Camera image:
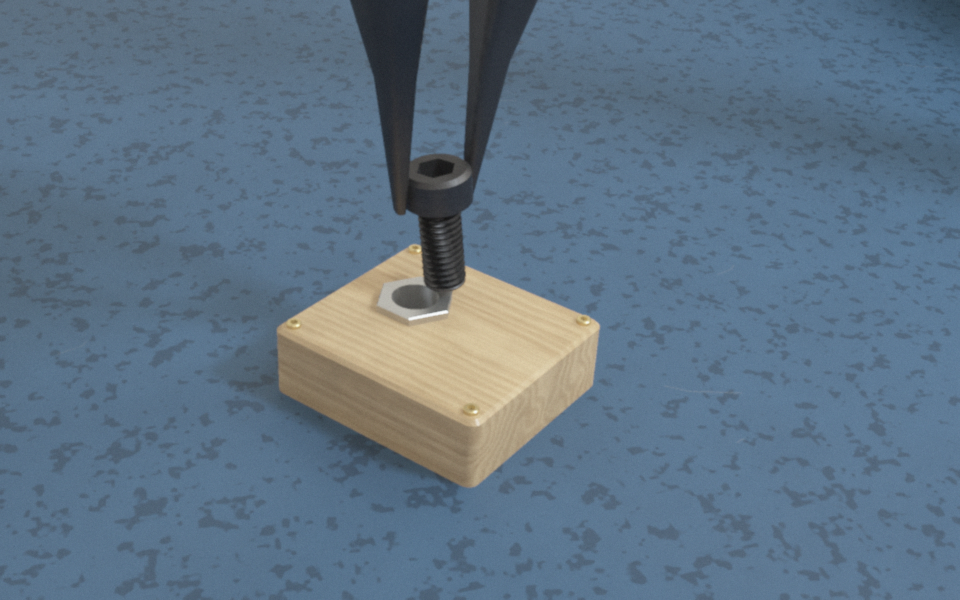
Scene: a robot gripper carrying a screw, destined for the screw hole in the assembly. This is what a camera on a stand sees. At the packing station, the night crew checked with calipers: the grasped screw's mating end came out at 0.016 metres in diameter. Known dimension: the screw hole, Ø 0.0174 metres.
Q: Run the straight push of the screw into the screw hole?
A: No. Tilt the screw's tail end 6 degrees right, pivoting on its tip. Shift the screw 10.7 mm left and 5.3 mm toward the camera. Then push it straight in.

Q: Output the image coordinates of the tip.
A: x=444, y=281

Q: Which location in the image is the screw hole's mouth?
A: x=415, y=296

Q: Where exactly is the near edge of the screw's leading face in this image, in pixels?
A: x=444, y=292

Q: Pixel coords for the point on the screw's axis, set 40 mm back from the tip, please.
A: x=437, y=186

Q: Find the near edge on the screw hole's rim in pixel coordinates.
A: x=414, y=309

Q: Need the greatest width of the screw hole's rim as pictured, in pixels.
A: 47 px

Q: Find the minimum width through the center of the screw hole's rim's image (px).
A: 25 px

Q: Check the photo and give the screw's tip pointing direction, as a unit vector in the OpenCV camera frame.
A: [0.05, 0.82, 0.56]

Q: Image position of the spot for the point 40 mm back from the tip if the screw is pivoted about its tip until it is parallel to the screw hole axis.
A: x=449, y=184

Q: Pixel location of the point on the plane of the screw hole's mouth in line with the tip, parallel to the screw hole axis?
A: x=444, y=290

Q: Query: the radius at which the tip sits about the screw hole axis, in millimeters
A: 12.0 mm
